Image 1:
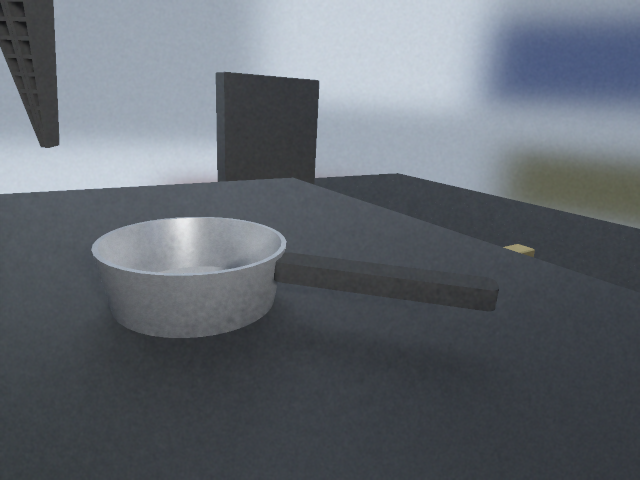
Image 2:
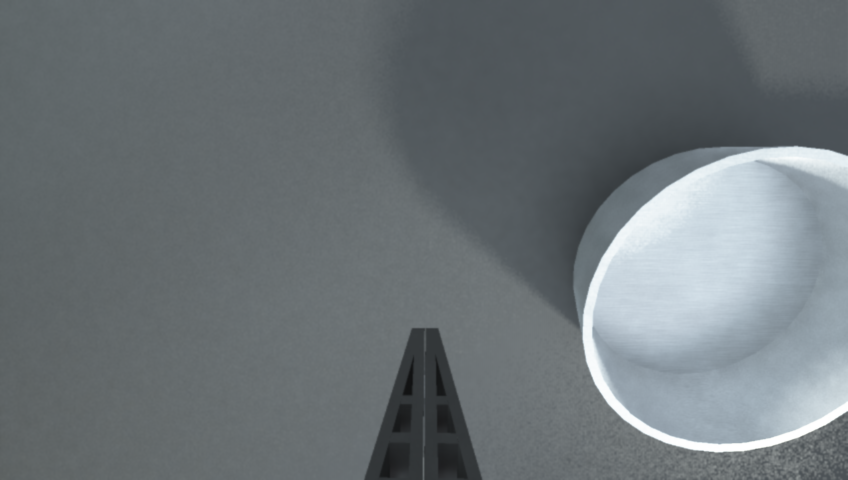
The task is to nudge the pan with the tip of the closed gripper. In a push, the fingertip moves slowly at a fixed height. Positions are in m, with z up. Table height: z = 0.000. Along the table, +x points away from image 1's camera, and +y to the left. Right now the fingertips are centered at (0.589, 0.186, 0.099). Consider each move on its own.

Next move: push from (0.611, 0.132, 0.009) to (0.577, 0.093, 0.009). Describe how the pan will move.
It slides along with almost no turn.

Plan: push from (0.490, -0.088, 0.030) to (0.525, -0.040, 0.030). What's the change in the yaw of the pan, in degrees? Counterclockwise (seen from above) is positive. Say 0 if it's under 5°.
11

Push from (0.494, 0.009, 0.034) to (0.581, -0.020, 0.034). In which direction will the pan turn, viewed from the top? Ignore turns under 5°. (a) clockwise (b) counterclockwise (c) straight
b

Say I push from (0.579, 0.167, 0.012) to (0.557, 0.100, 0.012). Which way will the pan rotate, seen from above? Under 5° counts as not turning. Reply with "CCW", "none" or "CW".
none

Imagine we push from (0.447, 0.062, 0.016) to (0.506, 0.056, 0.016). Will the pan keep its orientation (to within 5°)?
Yes

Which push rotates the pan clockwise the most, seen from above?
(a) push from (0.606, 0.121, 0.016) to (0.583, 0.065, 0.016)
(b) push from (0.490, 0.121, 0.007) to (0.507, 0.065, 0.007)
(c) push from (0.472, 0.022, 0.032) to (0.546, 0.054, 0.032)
(a)

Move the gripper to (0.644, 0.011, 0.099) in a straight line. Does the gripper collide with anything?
No.

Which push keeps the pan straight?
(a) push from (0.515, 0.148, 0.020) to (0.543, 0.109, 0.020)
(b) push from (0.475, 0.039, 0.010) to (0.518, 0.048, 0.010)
(b)

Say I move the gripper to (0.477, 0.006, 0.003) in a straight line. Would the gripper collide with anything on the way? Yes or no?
Yes

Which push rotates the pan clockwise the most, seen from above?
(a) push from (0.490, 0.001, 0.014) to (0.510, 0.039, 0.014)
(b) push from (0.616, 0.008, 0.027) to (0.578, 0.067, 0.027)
(a)
